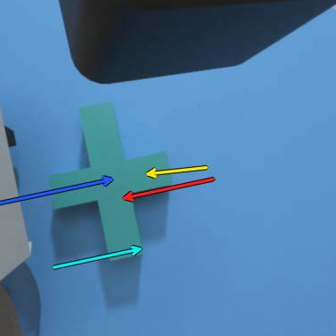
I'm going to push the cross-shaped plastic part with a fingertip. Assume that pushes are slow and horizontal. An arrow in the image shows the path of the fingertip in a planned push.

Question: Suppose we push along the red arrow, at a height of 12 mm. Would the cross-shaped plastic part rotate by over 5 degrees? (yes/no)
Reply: yes
